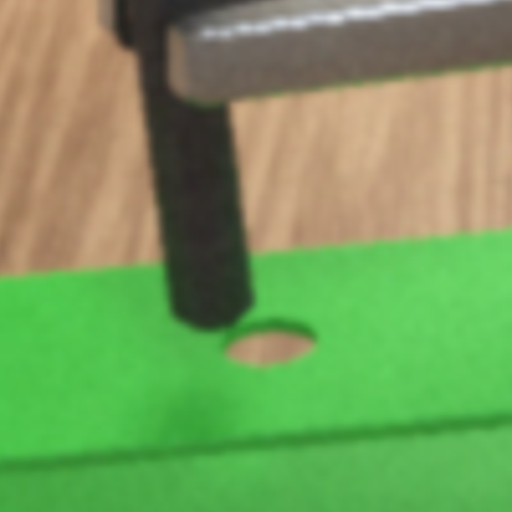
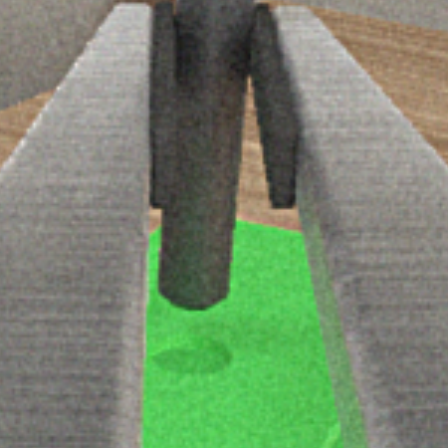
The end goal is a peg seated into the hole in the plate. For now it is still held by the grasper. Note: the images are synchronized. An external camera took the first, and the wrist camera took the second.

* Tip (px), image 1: (214, 318)
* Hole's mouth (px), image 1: (268, 341)
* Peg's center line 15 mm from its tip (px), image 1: (197, 194)
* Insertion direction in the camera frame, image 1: [0.11, 0.95, 0.29]
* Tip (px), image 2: (192, 300)
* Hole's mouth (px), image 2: (191, 354)
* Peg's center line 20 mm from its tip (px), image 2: (203, 159)
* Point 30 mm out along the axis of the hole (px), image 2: (205, 138)
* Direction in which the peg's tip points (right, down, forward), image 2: [-0.07, 0.98, 0.21]
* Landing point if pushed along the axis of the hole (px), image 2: (189, 331)
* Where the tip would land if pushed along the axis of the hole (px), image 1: (218, 357)
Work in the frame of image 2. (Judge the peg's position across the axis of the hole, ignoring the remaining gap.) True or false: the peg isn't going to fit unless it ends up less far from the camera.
True
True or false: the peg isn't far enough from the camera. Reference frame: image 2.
False
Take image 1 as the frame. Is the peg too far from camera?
No
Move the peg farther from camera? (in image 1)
Yes
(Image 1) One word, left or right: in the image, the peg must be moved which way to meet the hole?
right
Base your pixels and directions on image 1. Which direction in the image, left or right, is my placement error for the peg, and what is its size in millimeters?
Left, 5.8 mm
